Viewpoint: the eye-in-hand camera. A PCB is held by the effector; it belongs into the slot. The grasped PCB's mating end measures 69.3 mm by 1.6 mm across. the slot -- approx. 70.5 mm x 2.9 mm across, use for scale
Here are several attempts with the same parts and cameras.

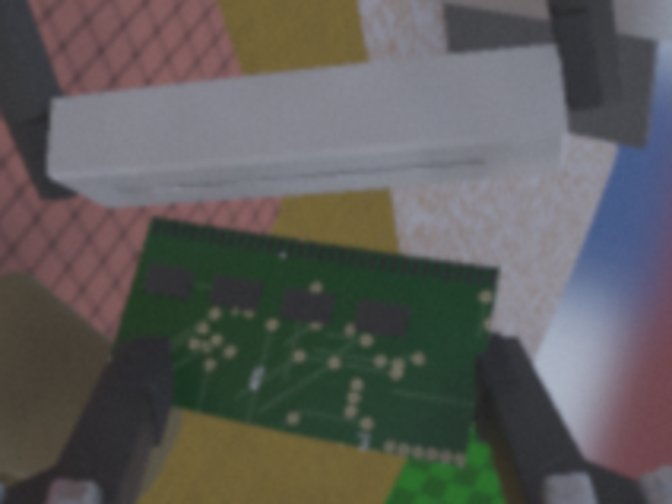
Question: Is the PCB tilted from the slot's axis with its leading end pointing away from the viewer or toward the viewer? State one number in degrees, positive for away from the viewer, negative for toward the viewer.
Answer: +6

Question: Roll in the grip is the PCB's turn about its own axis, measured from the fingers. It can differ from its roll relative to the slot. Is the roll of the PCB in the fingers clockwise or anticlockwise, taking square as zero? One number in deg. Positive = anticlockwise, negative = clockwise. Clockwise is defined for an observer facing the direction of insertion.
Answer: +12

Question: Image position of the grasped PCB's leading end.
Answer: (317, 242)

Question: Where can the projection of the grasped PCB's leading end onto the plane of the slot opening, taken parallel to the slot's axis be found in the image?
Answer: (316, 187)

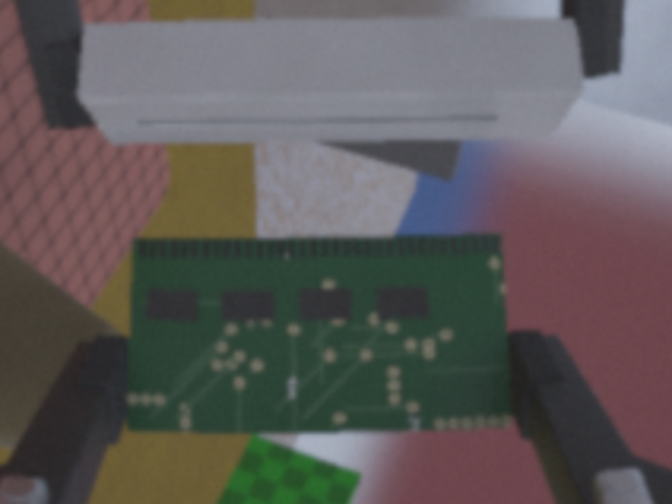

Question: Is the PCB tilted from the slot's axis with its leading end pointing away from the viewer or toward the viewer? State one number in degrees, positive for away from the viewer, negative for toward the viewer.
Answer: 0

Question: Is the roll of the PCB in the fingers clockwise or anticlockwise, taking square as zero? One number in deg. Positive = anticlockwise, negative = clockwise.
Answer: 0

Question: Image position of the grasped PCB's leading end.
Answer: (317, 237)

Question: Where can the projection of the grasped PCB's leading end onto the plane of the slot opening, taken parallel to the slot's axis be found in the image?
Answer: (315, 121)

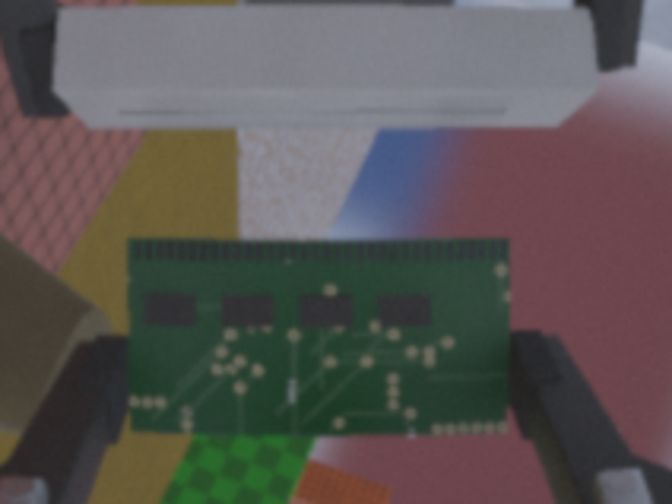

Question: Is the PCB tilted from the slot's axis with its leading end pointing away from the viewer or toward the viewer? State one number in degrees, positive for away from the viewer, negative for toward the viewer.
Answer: -9

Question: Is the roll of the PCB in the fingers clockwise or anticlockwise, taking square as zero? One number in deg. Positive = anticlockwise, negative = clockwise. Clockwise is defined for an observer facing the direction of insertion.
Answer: 0

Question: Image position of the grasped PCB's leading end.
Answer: (318, 239)

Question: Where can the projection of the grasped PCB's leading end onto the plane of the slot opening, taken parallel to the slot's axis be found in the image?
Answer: (317, 116)
